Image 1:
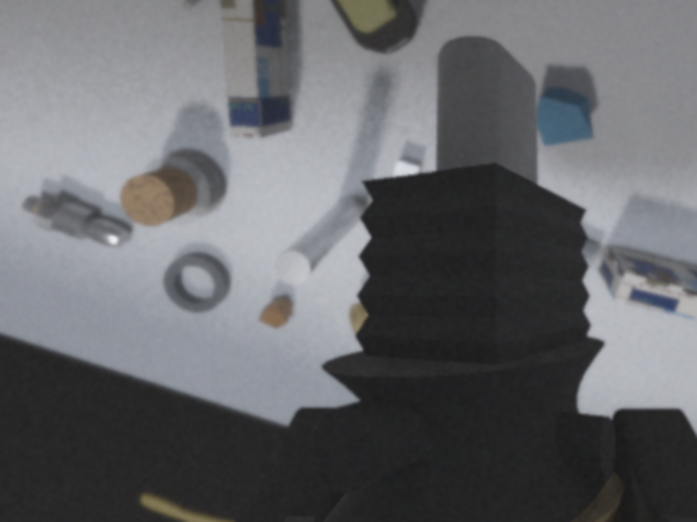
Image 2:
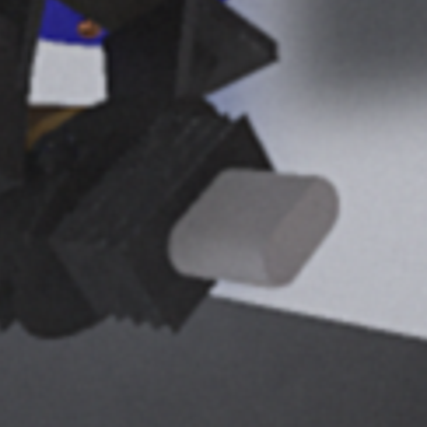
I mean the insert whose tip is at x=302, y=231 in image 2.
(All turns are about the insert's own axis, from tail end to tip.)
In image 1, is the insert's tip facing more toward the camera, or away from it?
away

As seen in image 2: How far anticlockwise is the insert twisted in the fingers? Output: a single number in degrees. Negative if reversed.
-28

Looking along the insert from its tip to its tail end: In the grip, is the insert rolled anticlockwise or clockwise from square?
clockwise
